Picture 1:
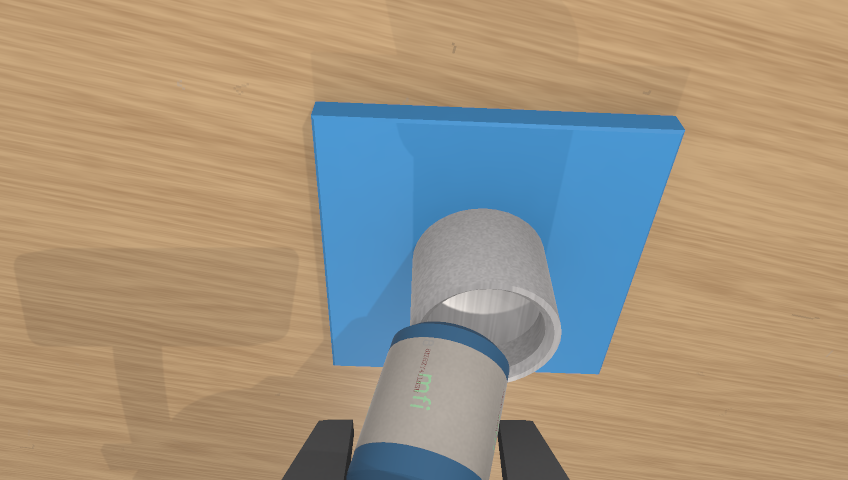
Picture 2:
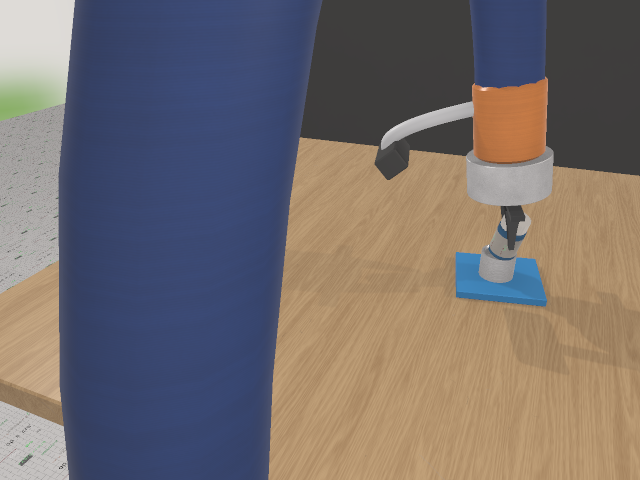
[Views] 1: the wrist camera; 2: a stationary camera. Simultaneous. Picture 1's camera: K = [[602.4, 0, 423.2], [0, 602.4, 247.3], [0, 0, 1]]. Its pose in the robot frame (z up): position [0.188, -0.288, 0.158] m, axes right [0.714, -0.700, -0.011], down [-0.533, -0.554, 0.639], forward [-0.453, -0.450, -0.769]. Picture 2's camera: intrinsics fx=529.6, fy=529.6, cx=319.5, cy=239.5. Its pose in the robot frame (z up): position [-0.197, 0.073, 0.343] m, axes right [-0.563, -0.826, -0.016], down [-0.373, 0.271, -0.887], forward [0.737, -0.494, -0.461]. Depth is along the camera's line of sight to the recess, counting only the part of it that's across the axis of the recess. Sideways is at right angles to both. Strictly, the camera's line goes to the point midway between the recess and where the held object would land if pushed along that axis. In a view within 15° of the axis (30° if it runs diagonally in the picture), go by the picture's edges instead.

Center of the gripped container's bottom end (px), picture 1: (451, 351)
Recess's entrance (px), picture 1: (485, 338)
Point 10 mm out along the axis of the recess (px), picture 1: (488, 370)
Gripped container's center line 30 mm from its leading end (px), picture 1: (419, 472)
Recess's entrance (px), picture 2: (499, 251)
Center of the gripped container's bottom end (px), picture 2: (500, 252)
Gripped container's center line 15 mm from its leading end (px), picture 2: (505, 242)
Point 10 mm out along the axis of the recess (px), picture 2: (500, 243)
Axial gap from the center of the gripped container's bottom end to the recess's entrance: 4 mm
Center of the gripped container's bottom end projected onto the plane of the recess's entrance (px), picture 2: (500, 255)
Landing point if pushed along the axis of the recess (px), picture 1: (451, 339)
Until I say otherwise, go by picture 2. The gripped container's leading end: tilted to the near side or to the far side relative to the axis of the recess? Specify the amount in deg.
Far side, 12°
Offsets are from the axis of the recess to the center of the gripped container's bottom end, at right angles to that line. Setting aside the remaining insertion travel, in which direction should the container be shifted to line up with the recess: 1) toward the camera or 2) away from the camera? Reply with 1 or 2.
2
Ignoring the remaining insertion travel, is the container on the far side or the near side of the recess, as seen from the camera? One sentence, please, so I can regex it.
It is on the near side.
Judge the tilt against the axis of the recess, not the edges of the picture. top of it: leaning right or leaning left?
right
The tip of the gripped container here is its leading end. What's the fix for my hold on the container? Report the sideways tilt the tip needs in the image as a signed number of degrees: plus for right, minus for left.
13°
